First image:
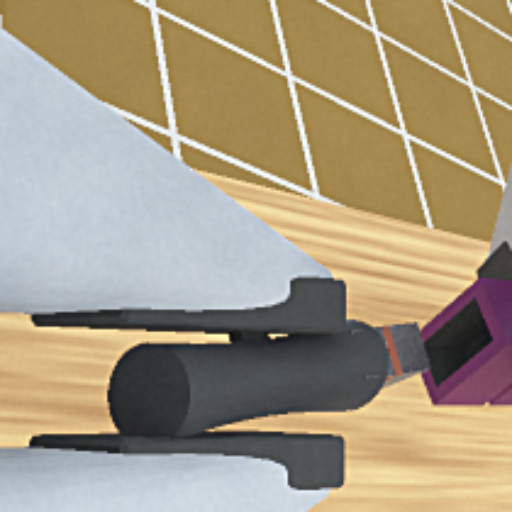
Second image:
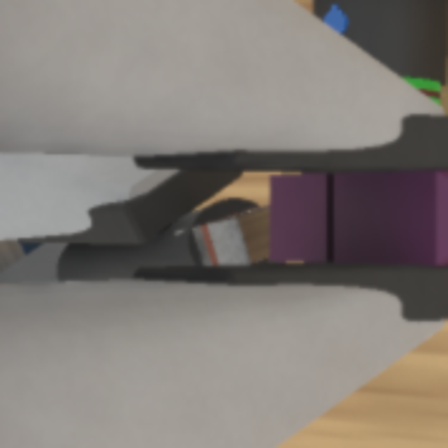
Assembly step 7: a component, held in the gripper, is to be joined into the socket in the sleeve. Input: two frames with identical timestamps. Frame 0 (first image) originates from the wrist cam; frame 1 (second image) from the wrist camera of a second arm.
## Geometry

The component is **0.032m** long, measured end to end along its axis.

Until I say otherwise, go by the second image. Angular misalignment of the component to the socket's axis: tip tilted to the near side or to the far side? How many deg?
0°
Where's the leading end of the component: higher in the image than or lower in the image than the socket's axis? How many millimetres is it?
Lower, 1 mm
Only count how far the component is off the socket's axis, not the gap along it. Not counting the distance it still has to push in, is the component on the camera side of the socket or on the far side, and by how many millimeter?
On the far side, 2 mm.
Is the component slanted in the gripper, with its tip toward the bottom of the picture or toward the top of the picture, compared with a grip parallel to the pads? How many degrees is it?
Up, 7°
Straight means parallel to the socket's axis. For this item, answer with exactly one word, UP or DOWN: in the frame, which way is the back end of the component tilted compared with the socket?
DOWN
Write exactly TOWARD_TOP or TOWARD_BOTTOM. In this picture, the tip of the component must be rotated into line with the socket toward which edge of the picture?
TOWARD_BOTTOM
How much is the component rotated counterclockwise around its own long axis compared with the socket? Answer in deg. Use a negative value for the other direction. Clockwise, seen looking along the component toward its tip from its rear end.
-14
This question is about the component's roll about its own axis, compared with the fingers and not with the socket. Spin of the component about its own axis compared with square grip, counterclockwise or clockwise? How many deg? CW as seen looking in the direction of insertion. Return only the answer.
Counterclockwise, 17°
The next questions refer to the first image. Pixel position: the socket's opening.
(455, 343)
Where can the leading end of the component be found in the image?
(394, 358)
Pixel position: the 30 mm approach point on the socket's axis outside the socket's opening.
(235, 333)
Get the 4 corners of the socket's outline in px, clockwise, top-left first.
(419, 345), (475, 297), (493, 340), (436, 387)
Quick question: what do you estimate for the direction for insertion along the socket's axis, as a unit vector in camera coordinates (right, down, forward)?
[0.67, 0.01, 0.74]
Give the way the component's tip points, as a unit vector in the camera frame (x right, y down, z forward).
[0.61, -0.12, 0.78]
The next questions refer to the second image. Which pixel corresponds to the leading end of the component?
(276, 230)
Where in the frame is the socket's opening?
(319, 217)
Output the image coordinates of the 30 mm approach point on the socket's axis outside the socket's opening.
(143, 217)
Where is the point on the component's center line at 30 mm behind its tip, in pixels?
(112, 264)
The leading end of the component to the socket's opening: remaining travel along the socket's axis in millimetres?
9 mm
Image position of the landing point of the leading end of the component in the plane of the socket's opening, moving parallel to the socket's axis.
(331, 230)
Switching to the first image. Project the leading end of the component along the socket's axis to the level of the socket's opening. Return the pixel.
(451, 360)
